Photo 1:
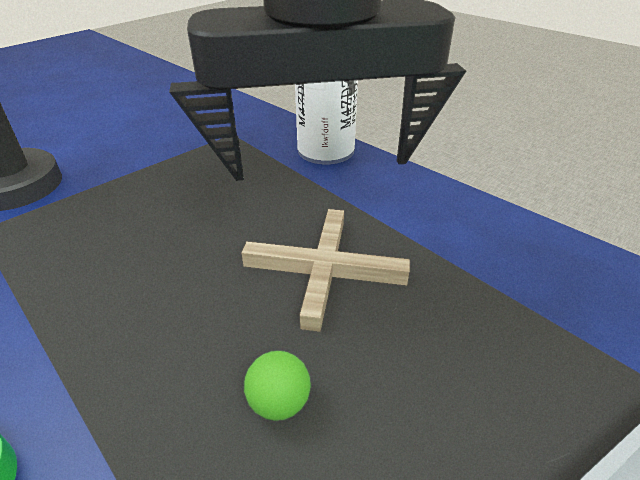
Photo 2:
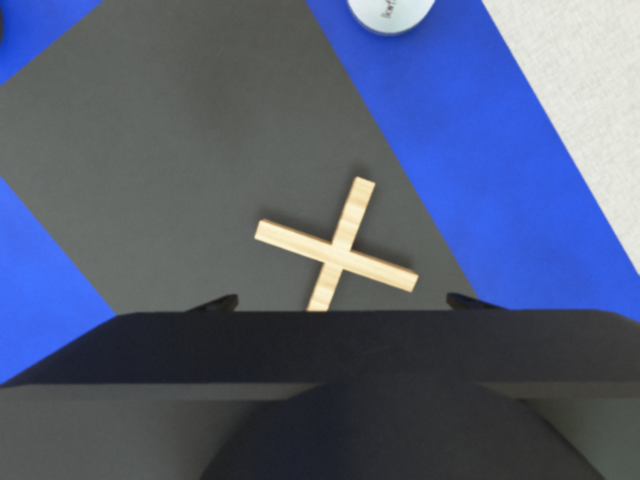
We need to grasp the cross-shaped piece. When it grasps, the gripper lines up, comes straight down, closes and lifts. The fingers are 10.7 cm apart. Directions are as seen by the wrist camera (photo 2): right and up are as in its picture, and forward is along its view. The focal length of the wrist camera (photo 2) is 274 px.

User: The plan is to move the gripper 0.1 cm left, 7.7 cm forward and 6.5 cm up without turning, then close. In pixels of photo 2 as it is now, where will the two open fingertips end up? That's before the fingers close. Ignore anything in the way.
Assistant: (266, 196) and (400, 195)

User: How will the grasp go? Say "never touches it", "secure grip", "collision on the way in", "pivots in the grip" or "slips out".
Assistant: secure grip

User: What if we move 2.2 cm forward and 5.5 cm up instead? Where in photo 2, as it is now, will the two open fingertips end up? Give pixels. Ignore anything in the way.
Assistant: (249, 198) and (429, 197)

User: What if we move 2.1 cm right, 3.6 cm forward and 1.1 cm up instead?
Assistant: (286, 270) and (452, 269)

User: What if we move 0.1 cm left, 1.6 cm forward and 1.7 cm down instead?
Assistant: (245, 322) and (431, 321)

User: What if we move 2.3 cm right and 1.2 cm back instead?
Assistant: (279, 304) and (507, 303)

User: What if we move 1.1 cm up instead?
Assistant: (238, 277) and (446, 276)

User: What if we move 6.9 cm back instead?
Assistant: (160, 355) and (567, 353)

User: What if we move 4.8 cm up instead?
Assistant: (238, 206) and (446, 204)

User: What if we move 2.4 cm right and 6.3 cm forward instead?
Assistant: (295, 280) and (439, 279)
